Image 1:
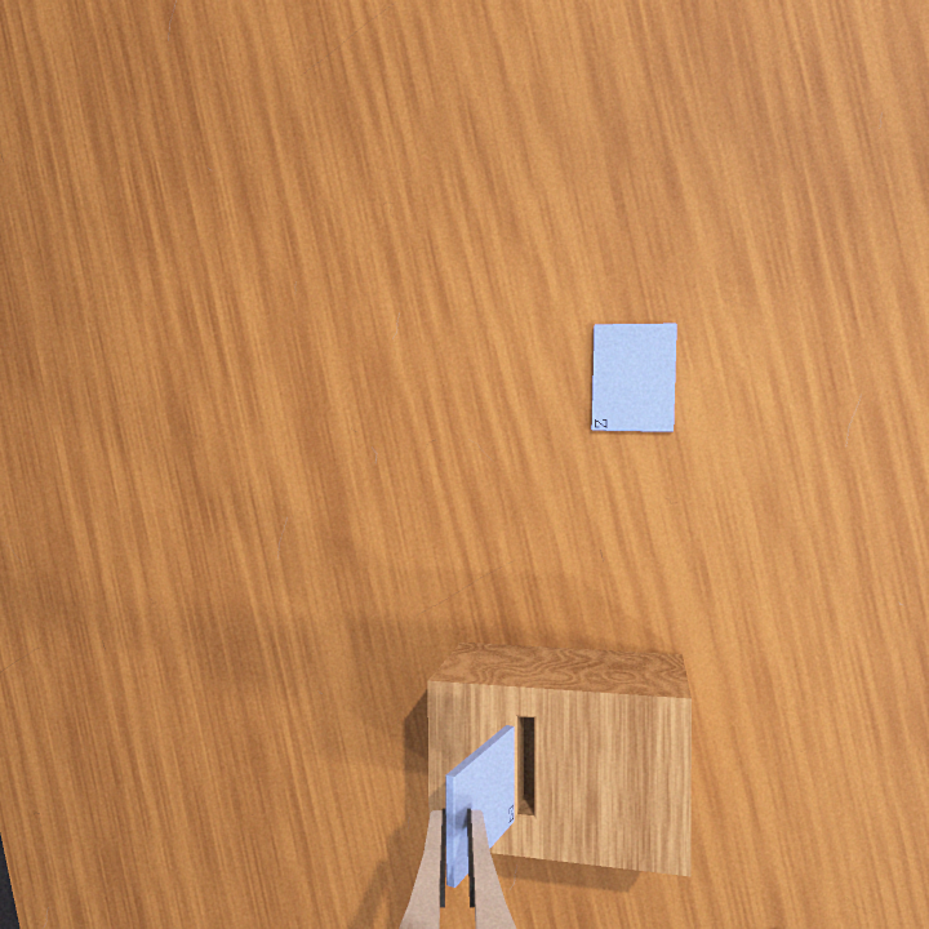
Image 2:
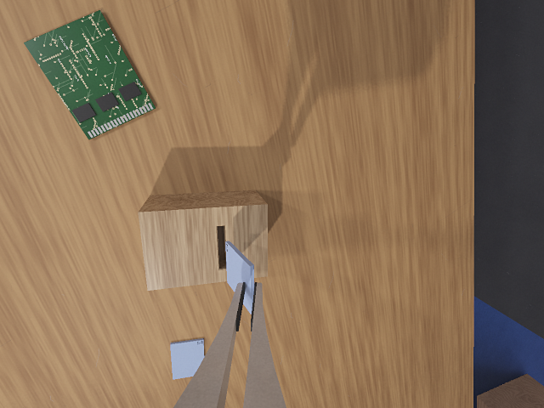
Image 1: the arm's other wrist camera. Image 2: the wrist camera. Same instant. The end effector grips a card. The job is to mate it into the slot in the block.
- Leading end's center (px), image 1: (510, 772)
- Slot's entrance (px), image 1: (525, 767)
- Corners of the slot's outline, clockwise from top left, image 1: (516, 717), (533, 718), (533, 816), (517, 815)
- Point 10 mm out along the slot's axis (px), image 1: (519, 783)
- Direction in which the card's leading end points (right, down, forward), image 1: [0.46, -0.03, 0.89]
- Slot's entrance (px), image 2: (222, 248)
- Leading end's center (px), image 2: (228, 261)
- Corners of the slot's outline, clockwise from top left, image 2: (217, 226), (225, 226), (227, 268), (219, 269)
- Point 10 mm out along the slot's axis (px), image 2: (223, 255)
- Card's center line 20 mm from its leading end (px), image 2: (242, 278)
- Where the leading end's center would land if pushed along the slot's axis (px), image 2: (226, 253)
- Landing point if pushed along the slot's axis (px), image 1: (517, 754)
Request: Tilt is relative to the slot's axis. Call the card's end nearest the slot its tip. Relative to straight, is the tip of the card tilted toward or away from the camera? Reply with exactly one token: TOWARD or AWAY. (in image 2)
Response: TOWARD
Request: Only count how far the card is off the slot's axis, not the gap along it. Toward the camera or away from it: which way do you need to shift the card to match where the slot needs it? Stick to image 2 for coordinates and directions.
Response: Toward
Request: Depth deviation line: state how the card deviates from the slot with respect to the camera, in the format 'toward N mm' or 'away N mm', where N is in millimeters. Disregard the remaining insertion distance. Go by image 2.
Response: away 3.5 mm
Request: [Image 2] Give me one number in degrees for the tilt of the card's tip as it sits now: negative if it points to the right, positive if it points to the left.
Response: +14°
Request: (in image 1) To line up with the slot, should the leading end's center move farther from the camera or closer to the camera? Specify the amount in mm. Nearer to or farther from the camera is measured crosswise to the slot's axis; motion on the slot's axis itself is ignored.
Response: 2.4 mm farther
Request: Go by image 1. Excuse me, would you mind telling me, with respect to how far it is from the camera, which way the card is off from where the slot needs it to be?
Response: Too near the camera
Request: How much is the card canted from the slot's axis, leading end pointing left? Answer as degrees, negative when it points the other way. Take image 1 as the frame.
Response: -14
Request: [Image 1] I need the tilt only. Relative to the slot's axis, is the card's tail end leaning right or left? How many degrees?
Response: 14 degrees left
